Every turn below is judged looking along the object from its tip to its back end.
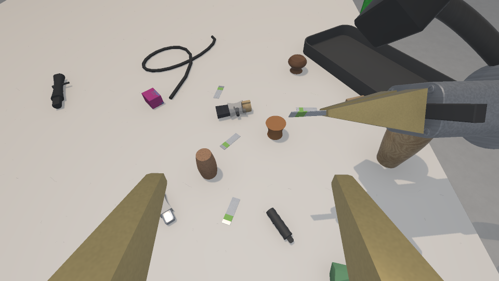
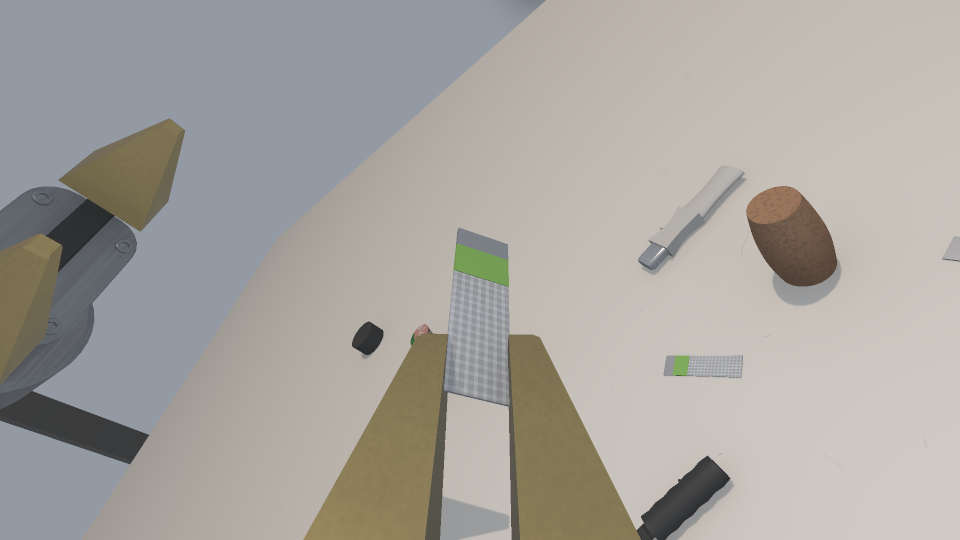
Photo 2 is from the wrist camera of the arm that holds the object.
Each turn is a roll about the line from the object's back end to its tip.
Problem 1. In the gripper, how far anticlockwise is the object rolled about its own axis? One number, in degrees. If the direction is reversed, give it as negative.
23
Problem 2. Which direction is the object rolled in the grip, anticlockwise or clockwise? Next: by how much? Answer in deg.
23° anticlockwise
